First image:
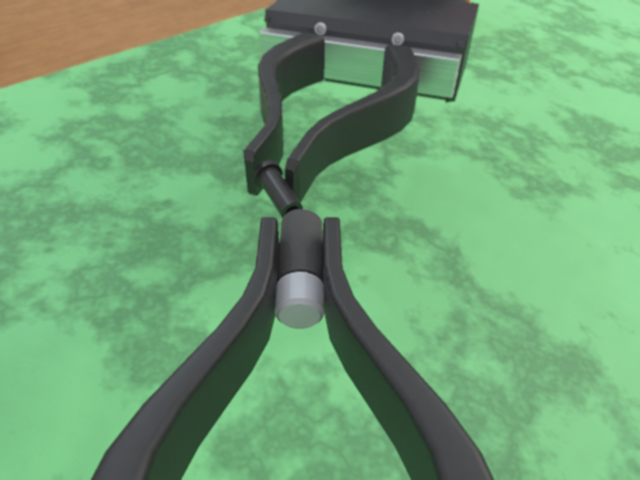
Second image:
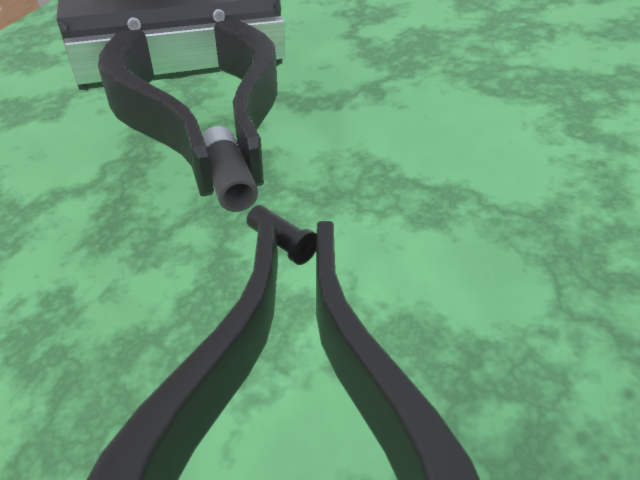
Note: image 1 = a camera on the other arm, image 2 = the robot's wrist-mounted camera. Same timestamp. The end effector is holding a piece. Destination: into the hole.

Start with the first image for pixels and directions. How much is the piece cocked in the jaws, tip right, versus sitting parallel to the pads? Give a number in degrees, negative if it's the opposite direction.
45
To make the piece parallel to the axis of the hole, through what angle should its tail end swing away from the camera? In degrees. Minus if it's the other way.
1
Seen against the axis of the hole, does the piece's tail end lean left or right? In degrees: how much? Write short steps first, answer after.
Tip at [292, 211]
10 mm back along its center line: [278, 190]
If it were straight, that would be at [293, 189]
The difference has a component of 14.7 px left
At about 3.34 px/mm, that's 14.7 / 3.34 = 4.4 mm
Its tail end leans asin(4.4 / 10) = 26° that way, so its tip points right
So: left, 26°
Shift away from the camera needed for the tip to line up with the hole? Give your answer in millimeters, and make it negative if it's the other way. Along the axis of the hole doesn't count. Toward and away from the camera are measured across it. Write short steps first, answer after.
The first image: tip at [292, 211], hole at [301, 224]
The second image: tip at [256, 216], hole at [238, 196]
Let g be the gap along the axis, d the offset away from the first image's camera, and s the offset to the right in the first image
s ≈ -2.8 mm
In the first image it looks 3.4 mm out along the axis: 0.67 g - 0.74 d - 0.01 s = 3.4
In the second image it looks 6.7 mm out along the axis: 0.61 g + 0.78 d - 0.12 s = 6.7
Solving: g = 7.5 mm, d = 2.3 mm
So: -2.3
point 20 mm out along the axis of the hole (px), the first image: [303, 179]
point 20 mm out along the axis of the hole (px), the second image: [256, 242]
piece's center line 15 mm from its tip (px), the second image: [294, 240]
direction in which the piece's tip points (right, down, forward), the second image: [-0.71, -0.44, 0.55]
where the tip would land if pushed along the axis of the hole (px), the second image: [249, 200]
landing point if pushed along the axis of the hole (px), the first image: [291, 229]
